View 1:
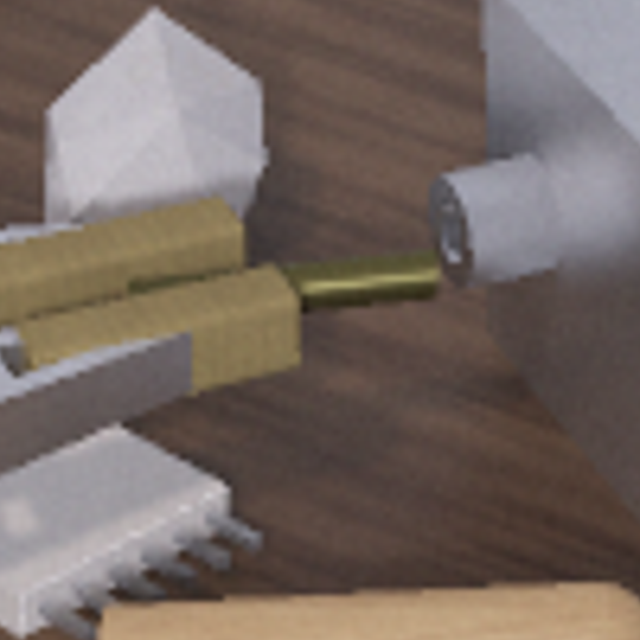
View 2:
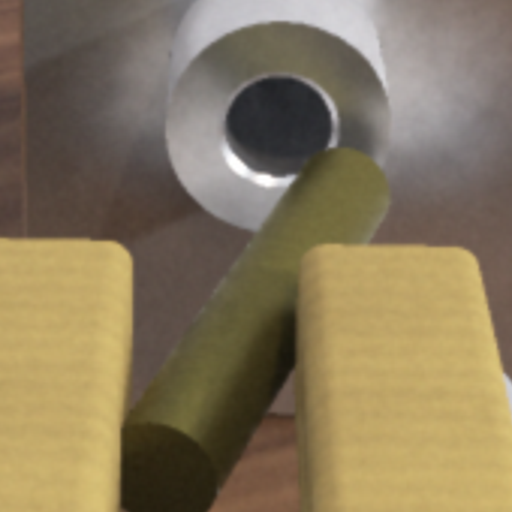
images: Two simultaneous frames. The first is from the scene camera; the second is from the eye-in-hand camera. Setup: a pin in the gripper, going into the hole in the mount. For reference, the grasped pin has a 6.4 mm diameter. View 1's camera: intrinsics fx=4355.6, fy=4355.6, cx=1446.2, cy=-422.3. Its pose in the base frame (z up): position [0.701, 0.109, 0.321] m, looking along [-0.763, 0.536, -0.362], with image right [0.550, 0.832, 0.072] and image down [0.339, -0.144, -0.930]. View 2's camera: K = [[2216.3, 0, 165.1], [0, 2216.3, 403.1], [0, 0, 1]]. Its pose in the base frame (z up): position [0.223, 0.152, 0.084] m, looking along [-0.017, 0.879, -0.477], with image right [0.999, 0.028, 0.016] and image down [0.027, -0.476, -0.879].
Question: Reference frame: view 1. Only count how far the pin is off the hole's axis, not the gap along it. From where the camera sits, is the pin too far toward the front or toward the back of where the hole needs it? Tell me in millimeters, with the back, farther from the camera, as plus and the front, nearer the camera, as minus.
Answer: -2.1 mm
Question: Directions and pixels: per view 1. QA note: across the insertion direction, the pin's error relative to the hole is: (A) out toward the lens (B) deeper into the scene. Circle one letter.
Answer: A
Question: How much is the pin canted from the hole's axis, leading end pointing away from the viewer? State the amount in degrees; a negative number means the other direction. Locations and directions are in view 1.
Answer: -15.3
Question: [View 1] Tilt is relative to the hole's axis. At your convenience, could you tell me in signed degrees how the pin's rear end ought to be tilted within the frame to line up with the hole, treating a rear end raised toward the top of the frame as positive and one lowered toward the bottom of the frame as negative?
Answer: -7.7°
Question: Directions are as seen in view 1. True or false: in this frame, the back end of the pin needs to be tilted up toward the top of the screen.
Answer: False
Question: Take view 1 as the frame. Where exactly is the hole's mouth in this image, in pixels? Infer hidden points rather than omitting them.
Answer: (450, 232)
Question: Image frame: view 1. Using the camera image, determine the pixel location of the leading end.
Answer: (437, 273)
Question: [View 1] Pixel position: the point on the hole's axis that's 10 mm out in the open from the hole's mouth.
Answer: (375, 249)
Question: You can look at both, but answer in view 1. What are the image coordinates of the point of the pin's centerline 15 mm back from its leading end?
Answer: (317, 286)
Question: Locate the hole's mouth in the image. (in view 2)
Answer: (278, 129)
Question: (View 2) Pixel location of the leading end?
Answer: (343, 191)
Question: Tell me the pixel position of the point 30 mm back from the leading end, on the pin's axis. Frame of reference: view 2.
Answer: (205, 404)
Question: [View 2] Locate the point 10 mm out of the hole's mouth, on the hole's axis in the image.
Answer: (281, 188)
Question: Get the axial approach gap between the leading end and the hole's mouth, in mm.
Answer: 3.5 mm
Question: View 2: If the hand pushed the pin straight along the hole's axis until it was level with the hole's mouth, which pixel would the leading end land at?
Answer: (341, 171)
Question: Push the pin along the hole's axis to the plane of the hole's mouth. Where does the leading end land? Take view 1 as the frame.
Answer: (463, 267)
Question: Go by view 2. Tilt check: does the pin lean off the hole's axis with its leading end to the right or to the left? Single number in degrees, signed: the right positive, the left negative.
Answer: +17.0
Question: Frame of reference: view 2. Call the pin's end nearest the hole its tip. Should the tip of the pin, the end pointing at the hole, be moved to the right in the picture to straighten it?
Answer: No
